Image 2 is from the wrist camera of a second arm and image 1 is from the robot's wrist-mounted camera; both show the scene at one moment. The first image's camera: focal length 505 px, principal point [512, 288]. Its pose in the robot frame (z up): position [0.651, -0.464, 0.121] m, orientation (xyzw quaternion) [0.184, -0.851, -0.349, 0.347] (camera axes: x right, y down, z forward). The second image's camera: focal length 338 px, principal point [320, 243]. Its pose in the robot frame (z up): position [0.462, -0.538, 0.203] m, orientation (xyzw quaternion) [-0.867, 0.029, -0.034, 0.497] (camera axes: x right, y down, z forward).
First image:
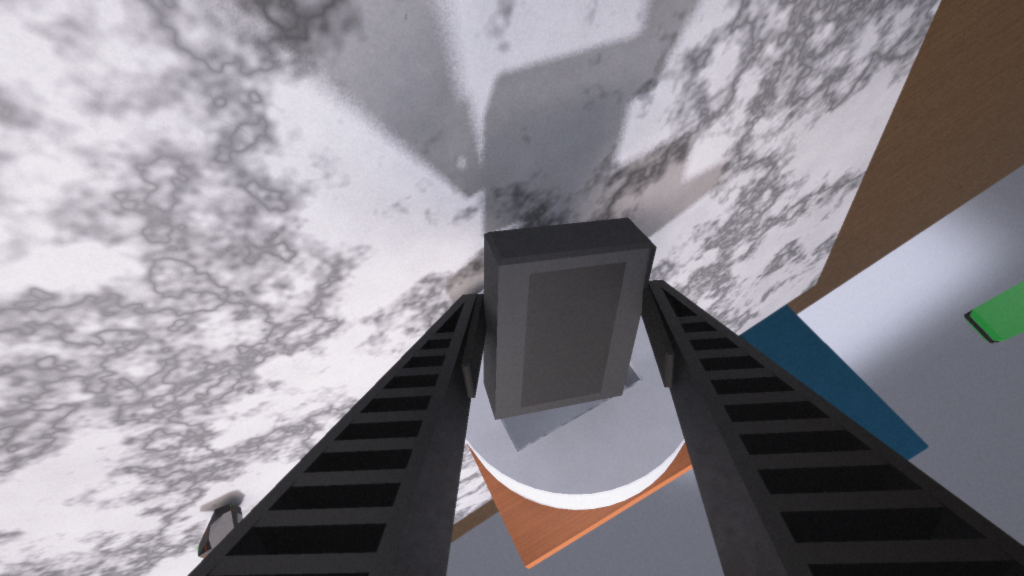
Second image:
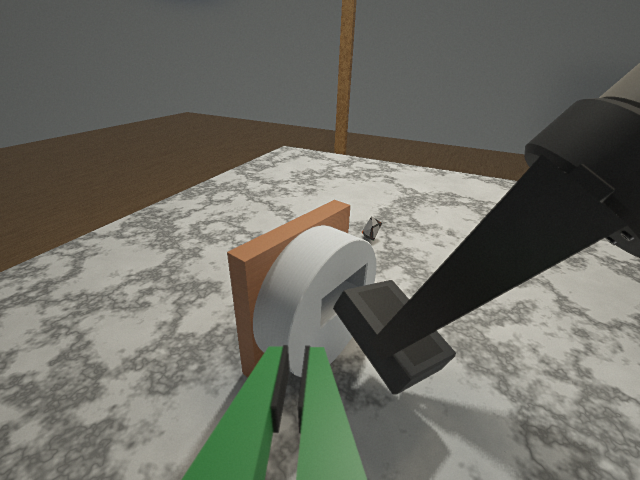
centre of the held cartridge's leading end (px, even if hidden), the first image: [552, 391]
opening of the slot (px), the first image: [564, 386]
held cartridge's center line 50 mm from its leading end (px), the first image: [565, 274]
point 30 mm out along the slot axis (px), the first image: [561, 353]
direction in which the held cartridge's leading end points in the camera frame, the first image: [-0.03, 0.81, 0.58]
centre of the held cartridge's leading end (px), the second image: [362, 292]
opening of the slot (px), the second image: [345, 293]
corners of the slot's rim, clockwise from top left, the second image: [322, 299], [367, 263], [364, 289], [321, 327]
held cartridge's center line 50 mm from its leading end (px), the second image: [412, 355]
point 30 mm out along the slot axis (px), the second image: [384, 313]
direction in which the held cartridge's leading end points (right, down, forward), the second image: [-0.51, -0.66, 0.55]
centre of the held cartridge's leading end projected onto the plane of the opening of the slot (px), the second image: [351, 286]
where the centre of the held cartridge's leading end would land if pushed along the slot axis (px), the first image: [553, 400]
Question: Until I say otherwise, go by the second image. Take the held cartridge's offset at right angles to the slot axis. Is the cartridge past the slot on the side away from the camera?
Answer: Yes
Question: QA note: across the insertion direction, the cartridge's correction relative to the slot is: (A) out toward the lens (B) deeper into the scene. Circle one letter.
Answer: A
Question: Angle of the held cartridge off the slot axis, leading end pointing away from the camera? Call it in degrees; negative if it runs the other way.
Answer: 3
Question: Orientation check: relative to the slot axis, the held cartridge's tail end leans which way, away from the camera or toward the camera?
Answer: toward
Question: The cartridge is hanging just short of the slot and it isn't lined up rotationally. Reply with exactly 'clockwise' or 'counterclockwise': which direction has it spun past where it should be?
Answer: clockwise
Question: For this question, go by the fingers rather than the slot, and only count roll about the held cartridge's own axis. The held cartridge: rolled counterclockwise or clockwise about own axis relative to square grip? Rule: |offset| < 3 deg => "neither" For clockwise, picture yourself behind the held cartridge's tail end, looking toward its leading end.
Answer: counterclockwise
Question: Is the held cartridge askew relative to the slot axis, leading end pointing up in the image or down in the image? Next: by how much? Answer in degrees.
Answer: up, 24 deg
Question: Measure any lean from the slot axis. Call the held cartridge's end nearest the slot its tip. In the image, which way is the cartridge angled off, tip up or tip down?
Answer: Tip up
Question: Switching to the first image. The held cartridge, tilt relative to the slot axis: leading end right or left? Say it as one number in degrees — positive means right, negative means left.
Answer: -10
